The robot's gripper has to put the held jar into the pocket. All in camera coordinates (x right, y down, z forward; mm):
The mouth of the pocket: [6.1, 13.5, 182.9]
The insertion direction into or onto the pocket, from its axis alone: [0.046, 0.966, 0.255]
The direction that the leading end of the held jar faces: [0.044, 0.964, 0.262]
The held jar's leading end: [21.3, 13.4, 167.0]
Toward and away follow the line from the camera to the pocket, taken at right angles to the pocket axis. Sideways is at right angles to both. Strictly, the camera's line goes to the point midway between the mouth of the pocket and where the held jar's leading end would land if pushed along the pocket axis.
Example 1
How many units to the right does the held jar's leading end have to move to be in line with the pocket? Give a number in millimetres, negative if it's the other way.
-16.4
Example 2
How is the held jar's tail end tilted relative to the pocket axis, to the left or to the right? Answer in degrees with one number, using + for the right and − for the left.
0
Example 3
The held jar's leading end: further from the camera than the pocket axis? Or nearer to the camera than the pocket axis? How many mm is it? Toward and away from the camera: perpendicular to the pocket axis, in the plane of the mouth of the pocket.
14.3 mm nearer
